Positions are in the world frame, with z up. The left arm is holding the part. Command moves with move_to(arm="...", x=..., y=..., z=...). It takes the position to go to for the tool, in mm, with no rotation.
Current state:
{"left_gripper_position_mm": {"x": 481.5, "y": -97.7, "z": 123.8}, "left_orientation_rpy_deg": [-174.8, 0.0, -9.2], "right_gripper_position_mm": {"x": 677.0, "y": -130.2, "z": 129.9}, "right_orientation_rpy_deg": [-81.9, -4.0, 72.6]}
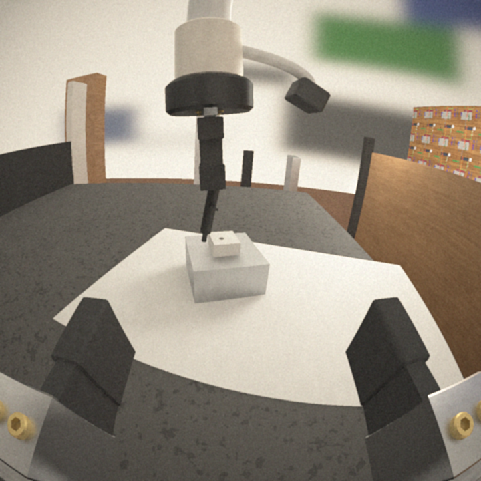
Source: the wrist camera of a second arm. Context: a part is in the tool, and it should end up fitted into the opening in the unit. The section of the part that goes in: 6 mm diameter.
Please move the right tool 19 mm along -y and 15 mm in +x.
move_to(arm="right", x=692.0, y=-149.2, z=129.9)
